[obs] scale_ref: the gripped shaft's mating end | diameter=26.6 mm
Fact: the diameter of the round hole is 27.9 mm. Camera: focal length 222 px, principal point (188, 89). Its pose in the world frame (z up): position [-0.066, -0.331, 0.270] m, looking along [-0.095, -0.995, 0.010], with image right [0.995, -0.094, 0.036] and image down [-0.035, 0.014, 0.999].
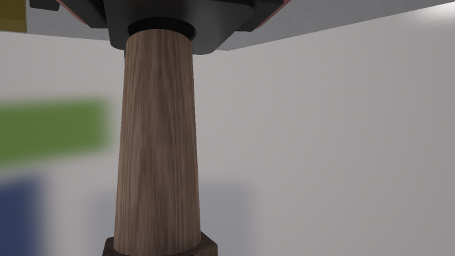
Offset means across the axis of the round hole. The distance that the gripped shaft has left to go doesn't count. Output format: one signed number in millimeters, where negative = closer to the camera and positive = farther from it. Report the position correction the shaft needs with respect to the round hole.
2
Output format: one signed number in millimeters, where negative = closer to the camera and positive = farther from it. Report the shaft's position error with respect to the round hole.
-2
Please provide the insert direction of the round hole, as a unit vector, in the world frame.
[-0.02, -0.20, -0.98]
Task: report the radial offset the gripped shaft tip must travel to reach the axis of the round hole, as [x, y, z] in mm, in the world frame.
[0.6, -1.9, 0.4]
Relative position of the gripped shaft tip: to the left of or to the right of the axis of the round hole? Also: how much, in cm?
left, 0.1 cm
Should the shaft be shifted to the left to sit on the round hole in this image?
No
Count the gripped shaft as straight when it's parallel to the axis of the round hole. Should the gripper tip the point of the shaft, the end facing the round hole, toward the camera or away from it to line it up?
Toward the camera
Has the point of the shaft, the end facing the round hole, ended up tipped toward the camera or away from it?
Away from it
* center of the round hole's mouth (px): (161, 34)
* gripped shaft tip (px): (159, 47)
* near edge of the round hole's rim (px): (161, 18)
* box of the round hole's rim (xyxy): [128, 18, 194, 47]
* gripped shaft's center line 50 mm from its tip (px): (158, 178)
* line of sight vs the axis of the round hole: 65°
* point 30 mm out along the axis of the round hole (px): (162, 104)
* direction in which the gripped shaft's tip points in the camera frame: [-0.04, -0.95, 0.32]
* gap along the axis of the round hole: 0.7 cm
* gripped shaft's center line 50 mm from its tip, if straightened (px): (161, 176)
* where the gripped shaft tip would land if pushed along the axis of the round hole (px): (159, 32)
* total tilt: 8°
